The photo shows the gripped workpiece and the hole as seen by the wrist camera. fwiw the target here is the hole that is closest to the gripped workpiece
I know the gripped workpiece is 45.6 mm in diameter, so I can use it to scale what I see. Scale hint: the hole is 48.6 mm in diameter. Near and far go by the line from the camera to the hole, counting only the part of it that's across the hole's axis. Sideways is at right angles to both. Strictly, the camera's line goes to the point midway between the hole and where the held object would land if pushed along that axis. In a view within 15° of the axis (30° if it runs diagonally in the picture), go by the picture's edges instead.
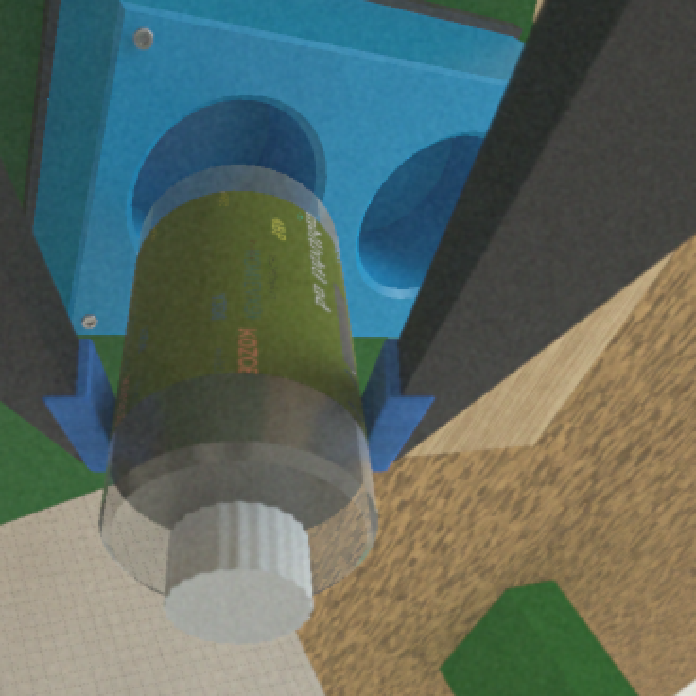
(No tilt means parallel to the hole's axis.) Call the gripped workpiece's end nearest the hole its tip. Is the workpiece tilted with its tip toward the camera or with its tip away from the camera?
It's tilted 11° with its tip away from the camera.
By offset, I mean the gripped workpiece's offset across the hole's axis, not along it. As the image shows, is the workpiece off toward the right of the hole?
No
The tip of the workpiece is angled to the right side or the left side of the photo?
It is angled to the right side.
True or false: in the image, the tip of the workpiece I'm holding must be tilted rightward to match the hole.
False
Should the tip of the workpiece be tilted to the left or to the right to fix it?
The tip should be tilted to the left.
